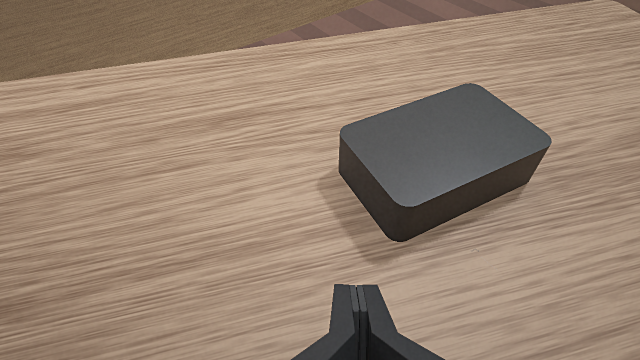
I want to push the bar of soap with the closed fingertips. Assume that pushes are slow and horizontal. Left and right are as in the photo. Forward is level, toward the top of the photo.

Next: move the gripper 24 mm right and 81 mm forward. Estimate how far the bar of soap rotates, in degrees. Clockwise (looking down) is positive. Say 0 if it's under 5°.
21
